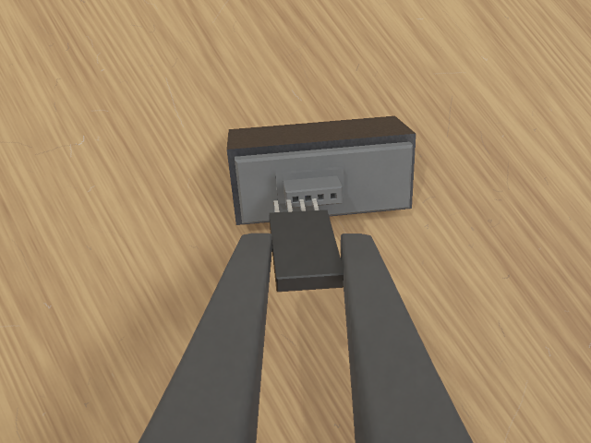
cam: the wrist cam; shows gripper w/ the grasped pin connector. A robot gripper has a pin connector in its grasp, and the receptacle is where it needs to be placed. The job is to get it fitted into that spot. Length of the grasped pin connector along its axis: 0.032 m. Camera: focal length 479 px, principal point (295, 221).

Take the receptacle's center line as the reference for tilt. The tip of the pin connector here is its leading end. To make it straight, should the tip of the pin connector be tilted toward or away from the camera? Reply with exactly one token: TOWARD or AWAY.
AWAY
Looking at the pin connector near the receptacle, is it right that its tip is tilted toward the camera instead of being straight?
Yes
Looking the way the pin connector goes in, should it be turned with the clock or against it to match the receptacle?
Against it
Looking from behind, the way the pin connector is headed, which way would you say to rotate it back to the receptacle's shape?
Counterclockwise.
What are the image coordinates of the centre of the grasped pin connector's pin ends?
(295, 201)
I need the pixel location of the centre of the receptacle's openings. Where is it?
(314, 197)
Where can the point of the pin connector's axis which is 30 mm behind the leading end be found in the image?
(309, 276)
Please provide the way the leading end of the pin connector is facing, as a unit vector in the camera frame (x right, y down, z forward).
[-0.11, -0.60, 0.80]
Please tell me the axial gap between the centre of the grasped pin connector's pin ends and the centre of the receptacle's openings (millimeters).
1.4 mm
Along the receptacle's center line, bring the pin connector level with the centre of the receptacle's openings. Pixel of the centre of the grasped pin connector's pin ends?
(294, 199)
